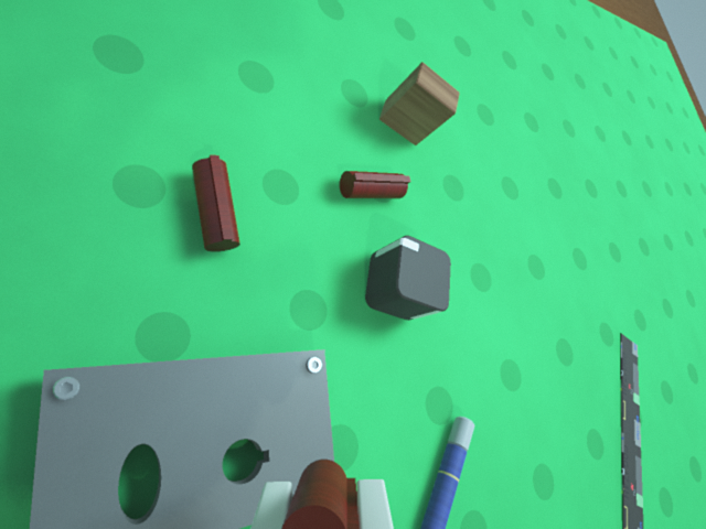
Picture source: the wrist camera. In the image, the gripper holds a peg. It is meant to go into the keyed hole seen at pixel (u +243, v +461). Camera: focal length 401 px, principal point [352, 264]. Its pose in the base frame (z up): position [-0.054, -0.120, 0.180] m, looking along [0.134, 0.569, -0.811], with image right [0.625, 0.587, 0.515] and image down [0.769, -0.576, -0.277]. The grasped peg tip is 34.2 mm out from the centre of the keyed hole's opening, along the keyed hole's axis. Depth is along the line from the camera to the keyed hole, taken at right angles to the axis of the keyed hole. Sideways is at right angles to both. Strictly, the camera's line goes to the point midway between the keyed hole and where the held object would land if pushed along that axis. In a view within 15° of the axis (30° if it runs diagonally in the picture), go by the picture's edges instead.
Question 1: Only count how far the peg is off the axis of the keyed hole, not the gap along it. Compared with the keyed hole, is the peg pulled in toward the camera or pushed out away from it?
Pushed out

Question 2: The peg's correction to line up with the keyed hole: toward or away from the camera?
Toward

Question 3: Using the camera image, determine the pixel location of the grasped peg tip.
[323, 485]

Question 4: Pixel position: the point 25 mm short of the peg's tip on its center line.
[316, 524]

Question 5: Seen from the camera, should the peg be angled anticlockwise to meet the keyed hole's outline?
Yes

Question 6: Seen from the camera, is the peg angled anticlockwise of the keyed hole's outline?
No

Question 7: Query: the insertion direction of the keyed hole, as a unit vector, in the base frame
[0.00, 0.00, -1.00]

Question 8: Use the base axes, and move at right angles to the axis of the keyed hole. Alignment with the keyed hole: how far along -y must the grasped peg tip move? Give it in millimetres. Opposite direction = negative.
6.0

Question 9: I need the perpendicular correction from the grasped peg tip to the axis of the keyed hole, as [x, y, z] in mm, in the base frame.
[-10.6, -6.0, 0.0]

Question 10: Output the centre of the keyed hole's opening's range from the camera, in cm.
14.9 cm

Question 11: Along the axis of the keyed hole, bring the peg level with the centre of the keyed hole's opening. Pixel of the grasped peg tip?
[277, 468]

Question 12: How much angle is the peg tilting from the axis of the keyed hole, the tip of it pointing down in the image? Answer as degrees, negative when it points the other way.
-16.9

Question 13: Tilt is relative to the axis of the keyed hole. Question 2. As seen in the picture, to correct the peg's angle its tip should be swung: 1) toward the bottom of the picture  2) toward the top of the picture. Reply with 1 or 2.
1

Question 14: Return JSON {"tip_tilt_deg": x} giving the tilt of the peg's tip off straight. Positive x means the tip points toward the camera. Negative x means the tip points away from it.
{"tip_tilt_deg": -26.1}

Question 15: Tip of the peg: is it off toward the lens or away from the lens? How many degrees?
Away from the lens, 26.1°

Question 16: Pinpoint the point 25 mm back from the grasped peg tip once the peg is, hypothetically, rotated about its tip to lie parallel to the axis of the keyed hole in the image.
[375, 505]

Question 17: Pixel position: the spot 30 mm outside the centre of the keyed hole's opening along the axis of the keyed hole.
[276, 474]

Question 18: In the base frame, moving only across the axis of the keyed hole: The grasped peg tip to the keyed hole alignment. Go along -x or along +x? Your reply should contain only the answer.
-x
